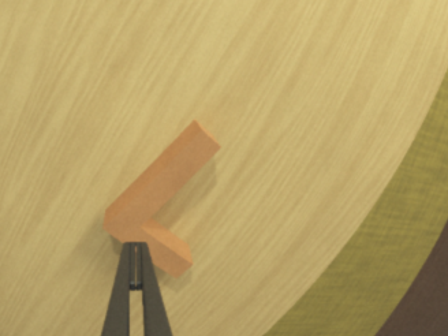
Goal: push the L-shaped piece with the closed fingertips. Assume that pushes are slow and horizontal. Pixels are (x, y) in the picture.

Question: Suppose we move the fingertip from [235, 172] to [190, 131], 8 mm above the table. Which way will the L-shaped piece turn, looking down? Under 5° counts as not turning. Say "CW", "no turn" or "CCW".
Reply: CCW
